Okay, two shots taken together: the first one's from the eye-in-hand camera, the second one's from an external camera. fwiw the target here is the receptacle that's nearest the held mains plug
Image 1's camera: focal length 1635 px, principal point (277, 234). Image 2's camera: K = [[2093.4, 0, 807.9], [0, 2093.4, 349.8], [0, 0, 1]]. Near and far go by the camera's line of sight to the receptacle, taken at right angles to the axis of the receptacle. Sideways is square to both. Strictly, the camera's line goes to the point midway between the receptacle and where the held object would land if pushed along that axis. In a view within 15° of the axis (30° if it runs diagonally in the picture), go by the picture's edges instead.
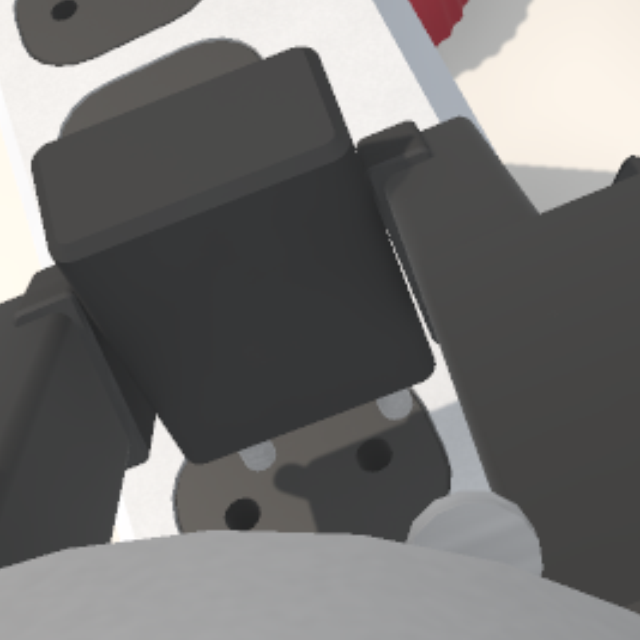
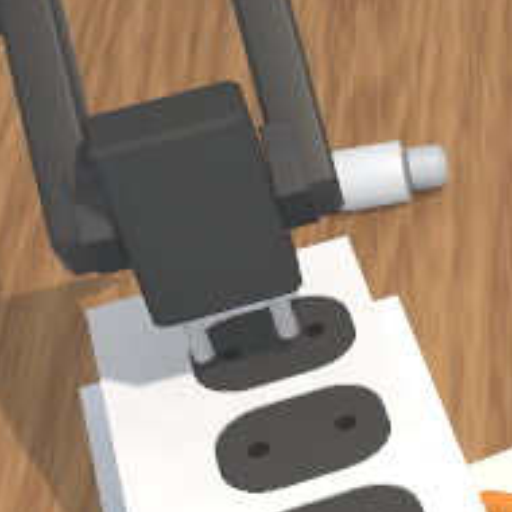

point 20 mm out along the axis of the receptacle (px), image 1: (261, 410)

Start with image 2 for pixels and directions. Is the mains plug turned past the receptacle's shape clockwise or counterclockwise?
clockwise

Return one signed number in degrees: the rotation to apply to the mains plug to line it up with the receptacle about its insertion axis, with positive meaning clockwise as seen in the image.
-4
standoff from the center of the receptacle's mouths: 3.7 mm
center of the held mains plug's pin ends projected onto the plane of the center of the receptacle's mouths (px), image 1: (336, 445)

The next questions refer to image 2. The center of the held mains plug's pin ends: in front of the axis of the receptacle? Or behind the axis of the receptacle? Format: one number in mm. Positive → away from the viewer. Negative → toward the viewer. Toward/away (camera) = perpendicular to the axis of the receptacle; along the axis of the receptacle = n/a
-3.7

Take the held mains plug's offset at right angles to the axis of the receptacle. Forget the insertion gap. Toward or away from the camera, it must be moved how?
Away from the camera
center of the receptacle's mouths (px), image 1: (308, 485)
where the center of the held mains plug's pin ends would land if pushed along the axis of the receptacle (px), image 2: (251, 358)

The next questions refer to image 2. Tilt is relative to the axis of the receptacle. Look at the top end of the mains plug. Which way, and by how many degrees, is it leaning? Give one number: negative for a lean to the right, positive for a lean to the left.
+2°

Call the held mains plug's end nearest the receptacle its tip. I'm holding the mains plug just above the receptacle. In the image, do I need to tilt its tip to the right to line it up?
No
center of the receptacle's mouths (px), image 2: (272, 342)
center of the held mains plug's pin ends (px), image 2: (247, 345)
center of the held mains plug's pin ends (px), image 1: (329, 432)

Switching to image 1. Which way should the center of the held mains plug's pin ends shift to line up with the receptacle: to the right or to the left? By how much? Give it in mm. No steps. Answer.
left, 5.9 mm

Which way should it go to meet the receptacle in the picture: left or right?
Left
